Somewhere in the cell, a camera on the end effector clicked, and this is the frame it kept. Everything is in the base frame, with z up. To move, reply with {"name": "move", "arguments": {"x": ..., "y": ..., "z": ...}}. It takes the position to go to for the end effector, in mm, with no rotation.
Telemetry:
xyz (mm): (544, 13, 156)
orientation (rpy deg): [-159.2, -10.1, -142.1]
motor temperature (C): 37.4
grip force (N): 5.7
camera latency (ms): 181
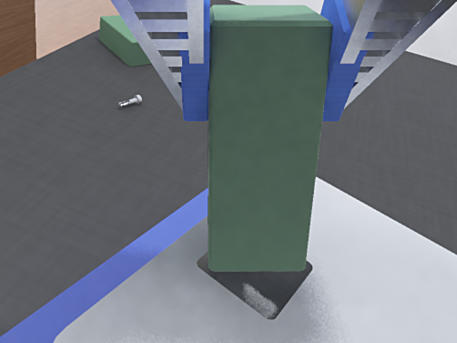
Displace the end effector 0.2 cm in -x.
{"name": "move", "arguments": {"x": 542, "y": 13, "z": 156}}
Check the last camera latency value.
181 ms
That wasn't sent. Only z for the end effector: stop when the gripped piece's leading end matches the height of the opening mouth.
{"name": "move", "arguments": {"x": 544, "y": 13, "z": 149}}
